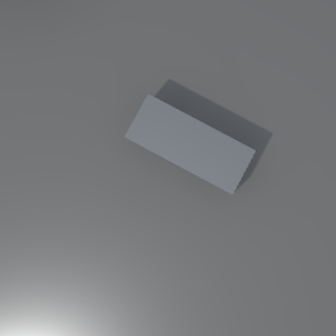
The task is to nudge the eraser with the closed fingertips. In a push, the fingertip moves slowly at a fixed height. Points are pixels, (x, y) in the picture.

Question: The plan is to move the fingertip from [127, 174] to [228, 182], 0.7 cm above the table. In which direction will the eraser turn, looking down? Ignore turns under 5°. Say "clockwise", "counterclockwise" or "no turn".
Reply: counterclockwise
